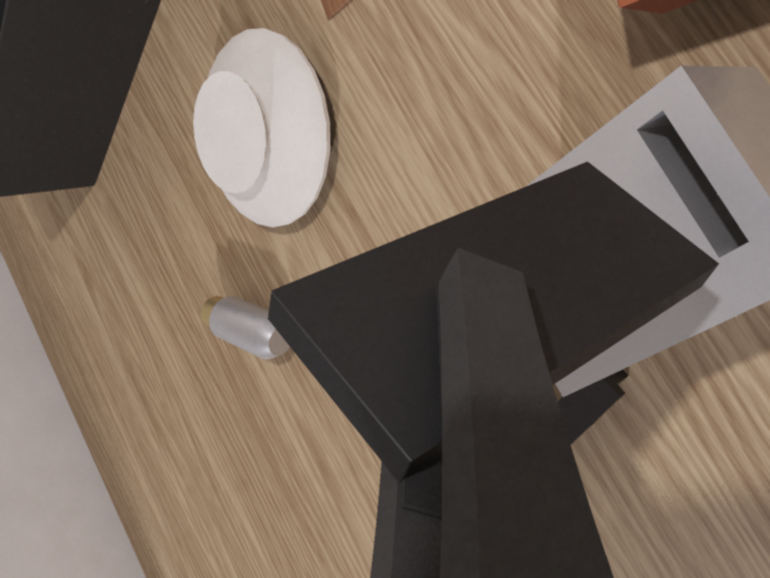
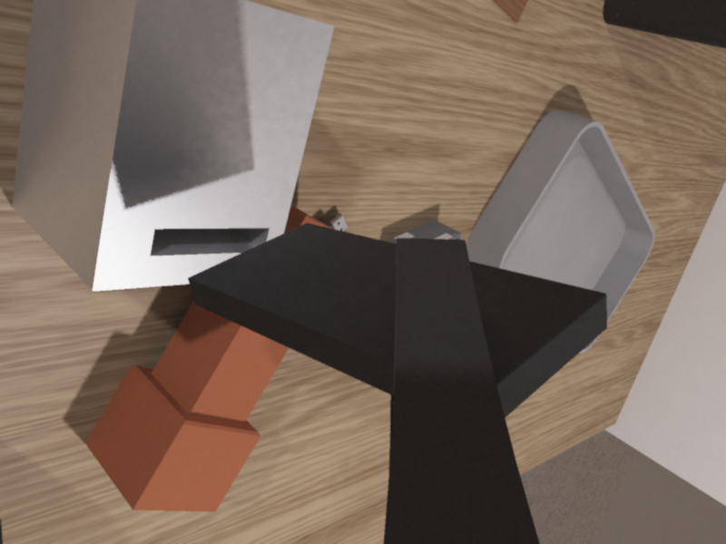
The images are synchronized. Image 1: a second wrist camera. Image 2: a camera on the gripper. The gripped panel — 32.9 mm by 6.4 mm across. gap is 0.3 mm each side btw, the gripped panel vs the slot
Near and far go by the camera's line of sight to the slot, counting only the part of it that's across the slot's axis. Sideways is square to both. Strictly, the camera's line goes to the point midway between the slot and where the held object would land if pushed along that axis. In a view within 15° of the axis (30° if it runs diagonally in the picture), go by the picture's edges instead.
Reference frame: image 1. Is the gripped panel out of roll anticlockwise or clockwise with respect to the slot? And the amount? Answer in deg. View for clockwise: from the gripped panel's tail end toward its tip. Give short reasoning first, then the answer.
Across its tip, its midline runs from [581, 173] to [710, 275]
Matched to the slot, that would run from [597, 153] to [689, 292]
So it's rolled about 21° anticlockwise
=> 21 degrees anticlockwise

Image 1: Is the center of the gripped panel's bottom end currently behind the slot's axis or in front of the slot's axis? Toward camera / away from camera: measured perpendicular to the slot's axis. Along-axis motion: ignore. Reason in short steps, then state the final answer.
Image 1: tip at [643, 221], slot at [690, 183]
Image 2: tip at [253, 261], slot at [213, 241]
Let g be the gap along the axis, d the offset away from image 1's camera, and s the offset downward in image 1
s ≈ 4.3 mm
In image 1 it looks 10.2 mm out along the axis: 0.35 g + 0.94 d - 0.03 s = 10.2
In image 2 it looks 9.8 mm out along the axis: 0.64 g - 0.22 d - 0.73 s = 9.8
Solving: g = 21.3 mm, d = 3.1 mm
=> Behind

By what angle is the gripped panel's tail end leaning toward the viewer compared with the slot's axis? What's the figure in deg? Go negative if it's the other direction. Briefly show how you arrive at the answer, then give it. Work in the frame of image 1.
If it were straight, the gripped panel would be seen about 24° from end-on
It's seen about 37° from end-on
Its tail end leans 37 - 24 = 13° away from the viewer, so its tip points toward the viewer
=> -13

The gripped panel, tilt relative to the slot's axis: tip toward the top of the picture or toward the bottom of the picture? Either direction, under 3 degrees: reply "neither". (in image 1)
Up
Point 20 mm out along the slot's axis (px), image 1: [653, 194]
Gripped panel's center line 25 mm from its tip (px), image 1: [563, 263]
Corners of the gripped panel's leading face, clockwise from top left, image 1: [588, 160], [720, 263], [702, 286], [575, 185]
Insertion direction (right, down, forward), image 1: [0.67, -0.21, 0.71]
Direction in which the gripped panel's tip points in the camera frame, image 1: [0.77, -0.35, 0.54]
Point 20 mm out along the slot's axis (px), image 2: [259, 274]
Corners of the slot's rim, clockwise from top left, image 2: [154, 228], [269, 227], [263, 251], [149, 256]
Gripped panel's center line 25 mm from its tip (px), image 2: [324, 284]
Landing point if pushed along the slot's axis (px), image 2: [204, 226]
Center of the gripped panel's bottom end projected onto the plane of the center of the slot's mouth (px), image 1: [683, 207]

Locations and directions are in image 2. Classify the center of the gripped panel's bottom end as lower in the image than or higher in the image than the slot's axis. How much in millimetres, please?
1.7 mm higher

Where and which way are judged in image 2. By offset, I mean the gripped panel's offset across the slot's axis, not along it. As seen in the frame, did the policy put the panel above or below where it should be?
Above

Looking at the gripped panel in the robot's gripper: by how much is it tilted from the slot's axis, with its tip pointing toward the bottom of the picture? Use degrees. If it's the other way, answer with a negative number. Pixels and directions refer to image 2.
10

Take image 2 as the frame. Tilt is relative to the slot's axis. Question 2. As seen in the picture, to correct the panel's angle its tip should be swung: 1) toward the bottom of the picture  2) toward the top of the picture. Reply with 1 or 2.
2
